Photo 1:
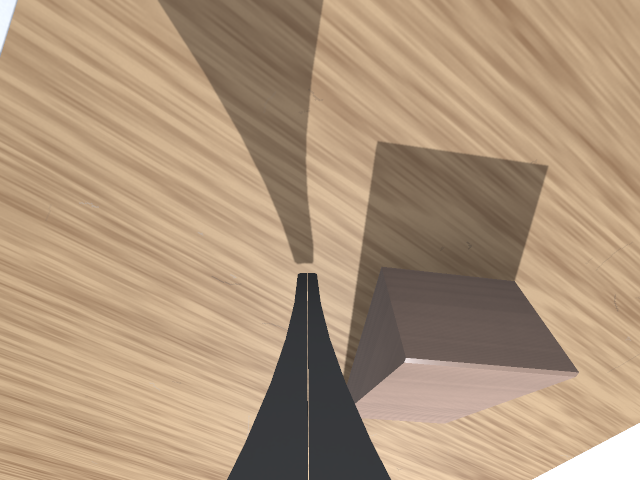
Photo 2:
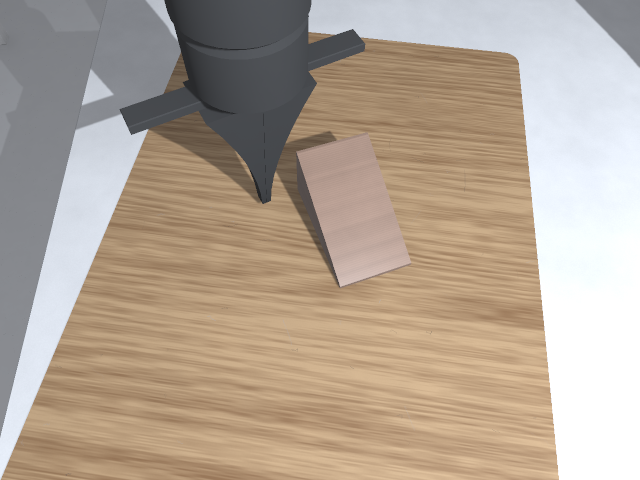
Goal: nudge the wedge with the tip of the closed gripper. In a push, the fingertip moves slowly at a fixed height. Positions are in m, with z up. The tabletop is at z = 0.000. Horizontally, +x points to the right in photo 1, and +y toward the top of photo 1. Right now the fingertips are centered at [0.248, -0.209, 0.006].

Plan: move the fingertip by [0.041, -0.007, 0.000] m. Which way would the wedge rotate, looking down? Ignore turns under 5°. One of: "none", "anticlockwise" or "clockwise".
clockwise

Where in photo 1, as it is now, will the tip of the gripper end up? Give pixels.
[416, 291]
